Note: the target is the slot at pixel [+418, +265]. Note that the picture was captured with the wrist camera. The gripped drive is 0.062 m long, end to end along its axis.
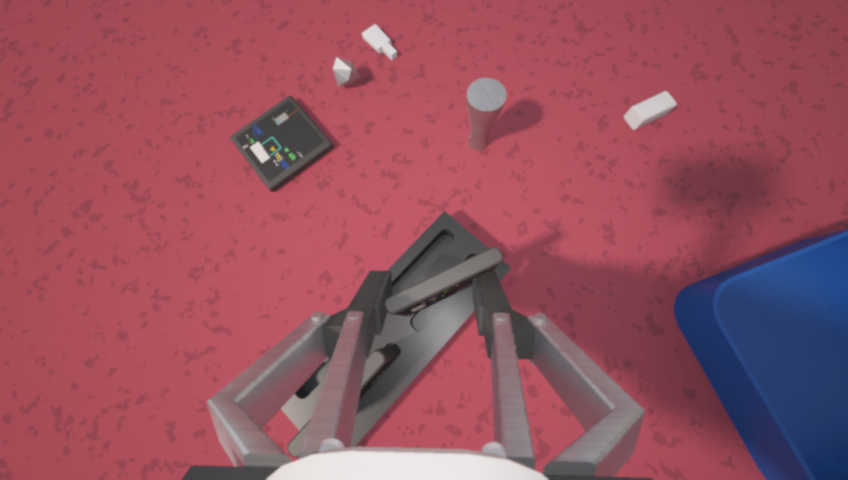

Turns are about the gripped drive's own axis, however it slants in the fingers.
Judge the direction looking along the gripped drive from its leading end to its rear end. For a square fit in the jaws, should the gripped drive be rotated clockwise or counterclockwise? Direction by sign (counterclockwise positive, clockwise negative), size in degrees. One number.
26

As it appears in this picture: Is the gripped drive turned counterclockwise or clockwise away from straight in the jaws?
counterclockwise

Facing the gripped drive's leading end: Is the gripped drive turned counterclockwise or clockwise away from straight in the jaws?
clockwise

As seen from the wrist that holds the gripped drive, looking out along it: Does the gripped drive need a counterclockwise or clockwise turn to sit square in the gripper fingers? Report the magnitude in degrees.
clockwise, 26°
